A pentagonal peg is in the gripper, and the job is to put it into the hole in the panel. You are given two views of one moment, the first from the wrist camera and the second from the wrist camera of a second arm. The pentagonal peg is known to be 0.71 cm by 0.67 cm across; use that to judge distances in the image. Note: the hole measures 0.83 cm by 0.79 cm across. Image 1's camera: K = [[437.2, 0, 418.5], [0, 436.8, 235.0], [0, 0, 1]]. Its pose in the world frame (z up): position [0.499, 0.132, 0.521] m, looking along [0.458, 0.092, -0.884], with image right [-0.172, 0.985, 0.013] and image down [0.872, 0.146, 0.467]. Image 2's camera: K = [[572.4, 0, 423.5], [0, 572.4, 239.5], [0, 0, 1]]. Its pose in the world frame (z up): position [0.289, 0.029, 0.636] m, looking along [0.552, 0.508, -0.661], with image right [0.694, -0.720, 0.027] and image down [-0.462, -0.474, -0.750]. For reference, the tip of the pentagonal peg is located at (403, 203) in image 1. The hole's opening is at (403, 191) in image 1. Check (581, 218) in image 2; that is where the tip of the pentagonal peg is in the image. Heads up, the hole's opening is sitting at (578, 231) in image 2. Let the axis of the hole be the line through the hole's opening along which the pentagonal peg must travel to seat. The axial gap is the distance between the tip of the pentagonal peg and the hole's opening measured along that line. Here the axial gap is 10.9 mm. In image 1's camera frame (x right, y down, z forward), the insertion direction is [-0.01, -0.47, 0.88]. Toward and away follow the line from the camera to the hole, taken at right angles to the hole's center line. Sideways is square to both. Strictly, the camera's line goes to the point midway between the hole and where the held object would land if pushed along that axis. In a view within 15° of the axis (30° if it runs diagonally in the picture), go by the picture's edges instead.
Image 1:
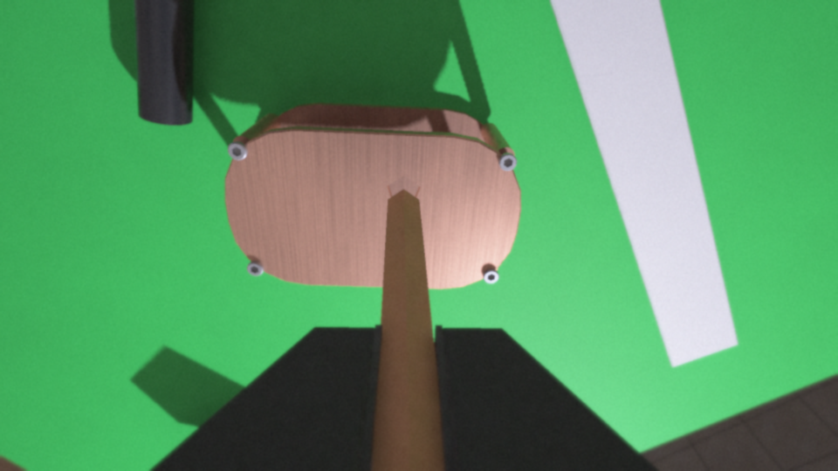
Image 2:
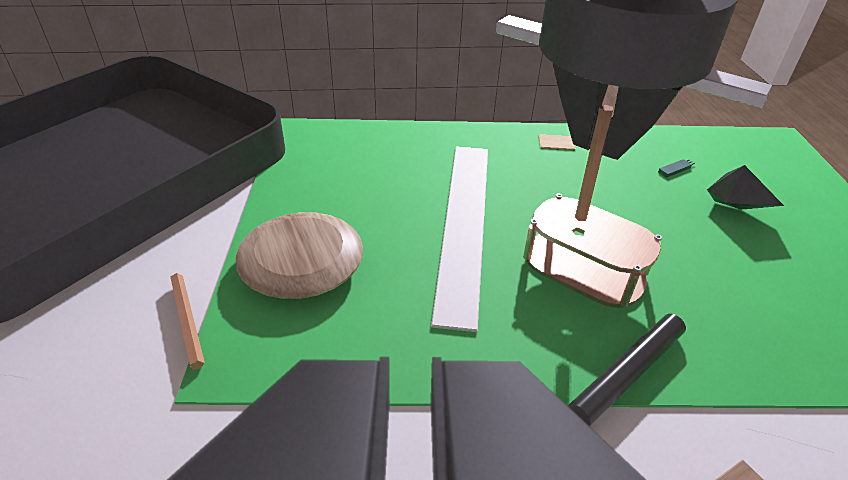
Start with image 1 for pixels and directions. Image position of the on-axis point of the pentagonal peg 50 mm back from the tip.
(407, 367)

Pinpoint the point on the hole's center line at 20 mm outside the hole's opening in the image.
(401, 228)

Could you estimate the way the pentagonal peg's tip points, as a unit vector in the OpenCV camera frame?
[-0.04, -0.47, 0.88]

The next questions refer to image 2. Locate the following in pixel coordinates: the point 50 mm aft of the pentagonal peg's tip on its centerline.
(598, 142)

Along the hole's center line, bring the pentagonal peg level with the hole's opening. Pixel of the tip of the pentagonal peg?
(577, 233)

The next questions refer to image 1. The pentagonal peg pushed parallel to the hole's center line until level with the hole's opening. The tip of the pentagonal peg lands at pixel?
(404, 186)

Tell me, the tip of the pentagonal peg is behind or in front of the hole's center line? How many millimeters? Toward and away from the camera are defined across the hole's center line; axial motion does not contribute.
In front, 1.5 mm

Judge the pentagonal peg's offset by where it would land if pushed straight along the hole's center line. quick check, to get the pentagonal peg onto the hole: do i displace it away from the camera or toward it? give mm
away from the camera, 1.5 mm

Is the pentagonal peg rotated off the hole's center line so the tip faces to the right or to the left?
Left

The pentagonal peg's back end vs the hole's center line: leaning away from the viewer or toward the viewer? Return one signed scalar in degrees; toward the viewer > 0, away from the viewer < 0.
0
